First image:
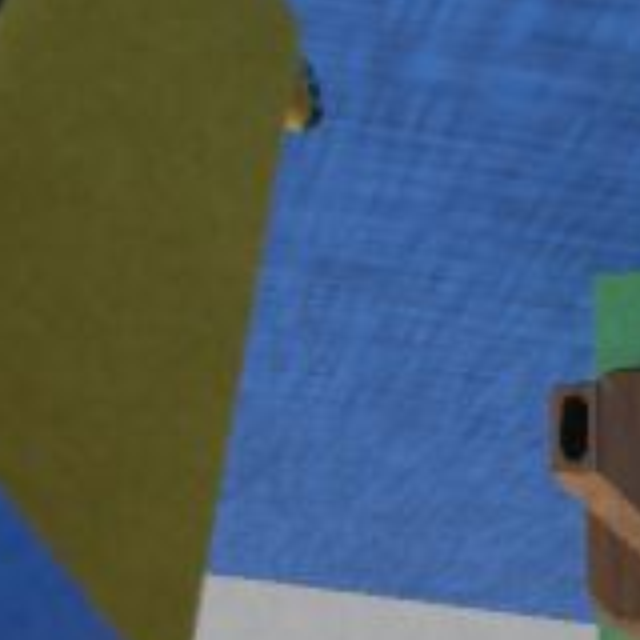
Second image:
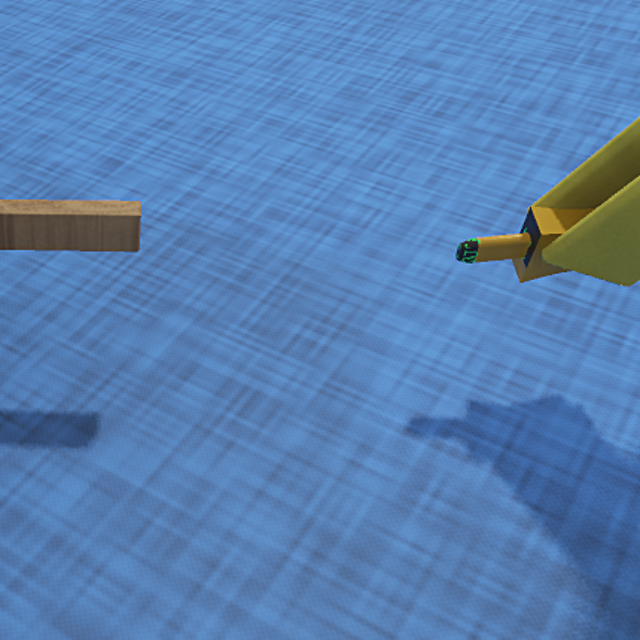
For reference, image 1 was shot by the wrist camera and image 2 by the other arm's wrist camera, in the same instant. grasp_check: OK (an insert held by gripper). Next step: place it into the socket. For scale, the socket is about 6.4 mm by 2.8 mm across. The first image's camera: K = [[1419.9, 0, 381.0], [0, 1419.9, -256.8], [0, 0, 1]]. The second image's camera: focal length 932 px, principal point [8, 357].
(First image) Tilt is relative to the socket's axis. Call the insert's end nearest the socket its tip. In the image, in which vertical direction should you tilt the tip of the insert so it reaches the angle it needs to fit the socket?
Down
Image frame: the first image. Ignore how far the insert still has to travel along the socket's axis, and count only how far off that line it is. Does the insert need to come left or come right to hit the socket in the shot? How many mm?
Right, 1 mm
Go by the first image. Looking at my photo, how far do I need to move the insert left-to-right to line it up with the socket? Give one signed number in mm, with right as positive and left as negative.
+1 mm
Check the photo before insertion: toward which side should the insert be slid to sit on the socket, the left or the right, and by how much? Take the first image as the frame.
The right, 1 mm
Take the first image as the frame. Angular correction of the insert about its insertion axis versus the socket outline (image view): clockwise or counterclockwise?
clockwise
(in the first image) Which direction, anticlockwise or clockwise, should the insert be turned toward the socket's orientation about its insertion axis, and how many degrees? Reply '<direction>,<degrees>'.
clockwise,14
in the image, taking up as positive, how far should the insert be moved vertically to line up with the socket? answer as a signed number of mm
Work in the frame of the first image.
-6 mm
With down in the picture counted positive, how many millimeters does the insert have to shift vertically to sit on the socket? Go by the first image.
6 mm
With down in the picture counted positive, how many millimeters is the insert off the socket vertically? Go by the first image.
-6 mm
